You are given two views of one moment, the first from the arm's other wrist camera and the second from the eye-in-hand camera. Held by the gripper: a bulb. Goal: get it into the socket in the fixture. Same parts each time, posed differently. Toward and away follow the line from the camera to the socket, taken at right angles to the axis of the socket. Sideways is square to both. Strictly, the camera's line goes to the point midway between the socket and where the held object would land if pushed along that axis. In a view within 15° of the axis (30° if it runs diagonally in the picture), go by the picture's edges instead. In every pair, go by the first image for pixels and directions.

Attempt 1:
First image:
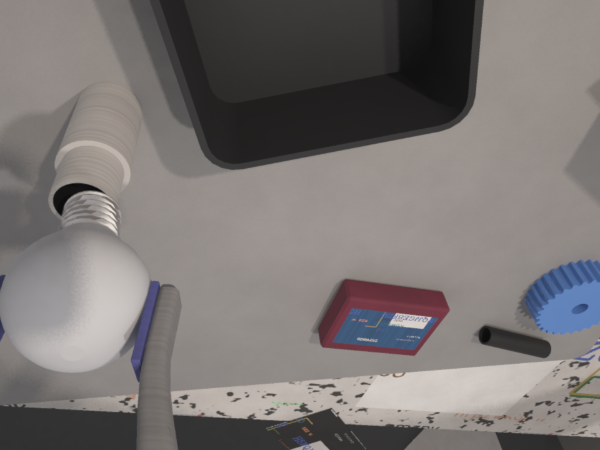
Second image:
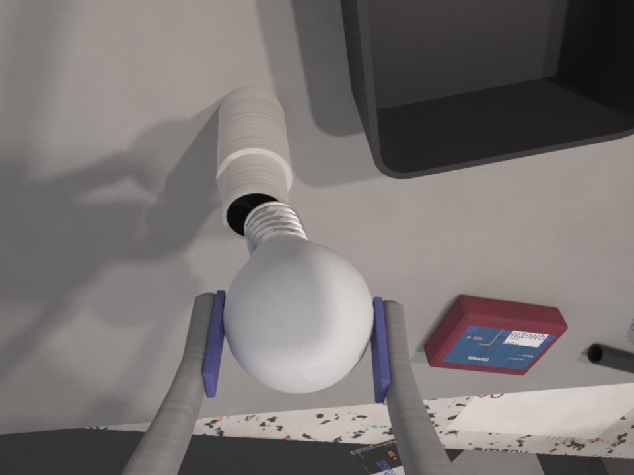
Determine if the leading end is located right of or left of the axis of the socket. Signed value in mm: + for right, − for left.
3

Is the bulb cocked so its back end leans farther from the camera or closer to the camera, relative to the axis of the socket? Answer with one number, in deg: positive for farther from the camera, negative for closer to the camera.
-8
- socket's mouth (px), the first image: (83, 205)
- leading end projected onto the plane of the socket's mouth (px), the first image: (96, 199)
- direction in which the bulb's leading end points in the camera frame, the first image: [-0.23, -0.58, 0.78]
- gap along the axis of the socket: 6 mm

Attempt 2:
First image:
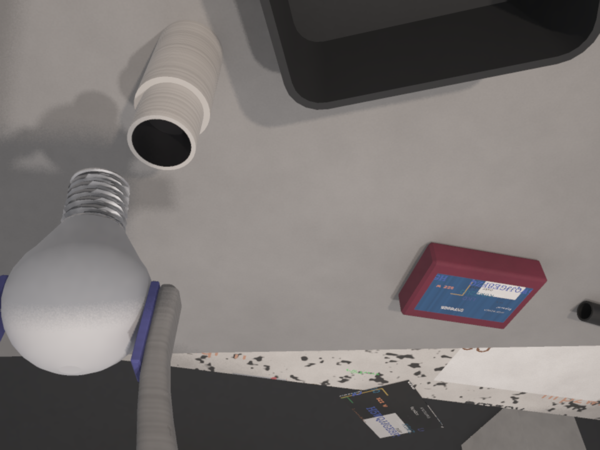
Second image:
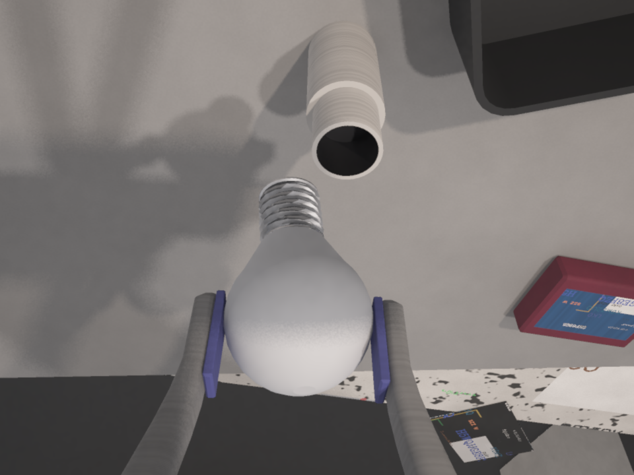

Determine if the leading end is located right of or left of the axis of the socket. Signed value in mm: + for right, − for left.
-12

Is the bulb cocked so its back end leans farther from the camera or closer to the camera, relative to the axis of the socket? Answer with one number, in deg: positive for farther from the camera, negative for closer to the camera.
6
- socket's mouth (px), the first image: (161, 143)
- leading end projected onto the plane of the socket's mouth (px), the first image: (112, 158)
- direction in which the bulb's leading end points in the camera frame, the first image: [-0.09, -0.81, 0.57]
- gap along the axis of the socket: 13 mm

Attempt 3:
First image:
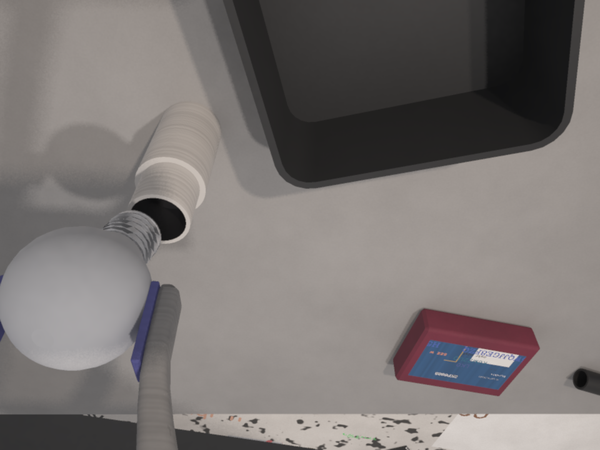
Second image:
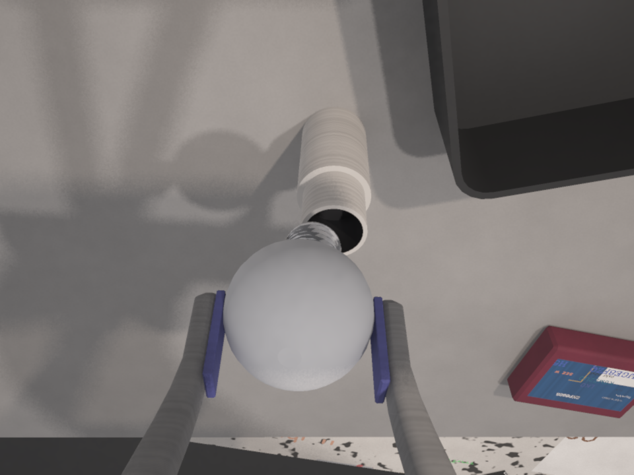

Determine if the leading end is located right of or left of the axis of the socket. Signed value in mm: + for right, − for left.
-5

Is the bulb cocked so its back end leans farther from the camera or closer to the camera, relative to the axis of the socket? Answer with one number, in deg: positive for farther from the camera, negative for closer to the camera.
-13
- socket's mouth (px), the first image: (158, 220)
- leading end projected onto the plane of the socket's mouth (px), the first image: (140, 223)
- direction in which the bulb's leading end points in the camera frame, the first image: [0.08, -0.40, 0.91]
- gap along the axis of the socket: 5 mm
